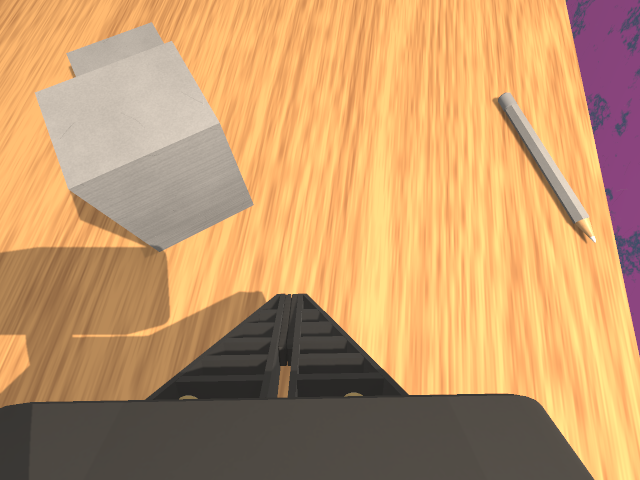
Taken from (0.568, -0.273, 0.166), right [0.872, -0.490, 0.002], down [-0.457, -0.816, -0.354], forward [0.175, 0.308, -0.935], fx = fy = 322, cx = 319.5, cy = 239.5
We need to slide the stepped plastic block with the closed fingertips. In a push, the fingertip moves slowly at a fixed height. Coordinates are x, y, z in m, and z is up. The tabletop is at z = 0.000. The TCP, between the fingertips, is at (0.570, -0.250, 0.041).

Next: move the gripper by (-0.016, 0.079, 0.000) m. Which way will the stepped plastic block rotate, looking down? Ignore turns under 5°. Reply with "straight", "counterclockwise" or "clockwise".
straight

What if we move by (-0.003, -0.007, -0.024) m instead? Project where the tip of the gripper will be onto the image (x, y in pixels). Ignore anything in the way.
(298, 328)

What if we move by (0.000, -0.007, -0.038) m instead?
(304, 327)

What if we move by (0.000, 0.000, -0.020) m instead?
(295, 309)

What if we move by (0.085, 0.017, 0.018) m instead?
(459, 150)
